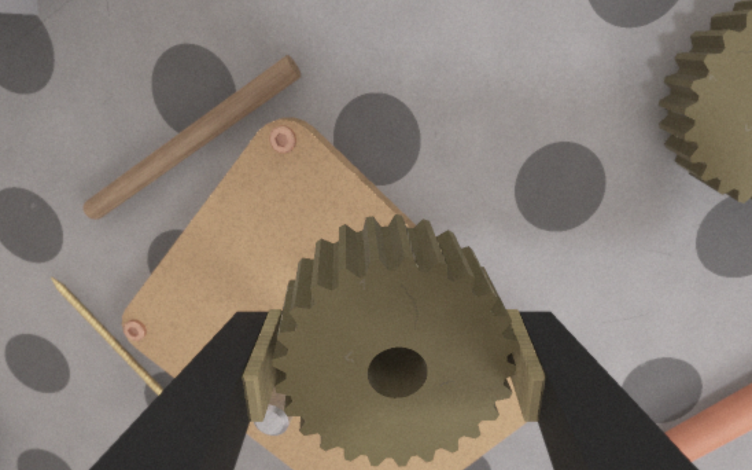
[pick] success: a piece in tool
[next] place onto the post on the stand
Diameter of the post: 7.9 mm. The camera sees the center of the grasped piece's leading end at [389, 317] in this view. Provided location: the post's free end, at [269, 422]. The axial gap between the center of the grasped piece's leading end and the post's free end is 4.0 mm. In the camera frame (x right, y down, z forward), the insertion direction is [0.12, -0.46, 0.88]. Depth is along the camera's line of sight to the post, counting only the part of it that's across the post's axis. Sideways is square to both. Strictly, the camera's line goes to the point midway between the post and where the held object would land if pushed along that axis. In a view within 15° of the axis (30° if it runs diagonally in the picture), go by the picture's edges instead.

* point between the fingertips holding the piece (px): [393, 328]
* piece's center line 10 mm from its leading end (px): [393, 345]
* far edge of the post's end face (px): [264, 433]
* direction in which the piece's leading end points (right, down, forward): [-0.07, -0.51, 0.85]
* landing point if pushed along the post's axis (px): [392, 308]
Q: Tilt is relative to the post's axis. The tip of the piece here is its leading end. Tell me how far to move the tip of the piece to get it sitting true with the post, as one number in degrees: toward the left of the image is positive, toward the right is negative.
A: -12°
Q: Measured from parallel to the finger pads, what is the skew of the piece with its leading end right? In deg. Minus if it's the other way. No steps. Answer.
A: -4
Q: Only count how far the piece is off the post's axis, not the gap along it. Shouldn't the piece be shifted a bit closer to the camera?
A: No
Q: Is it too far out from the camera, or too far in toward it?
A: Too far in toward the camera, 36 mm.
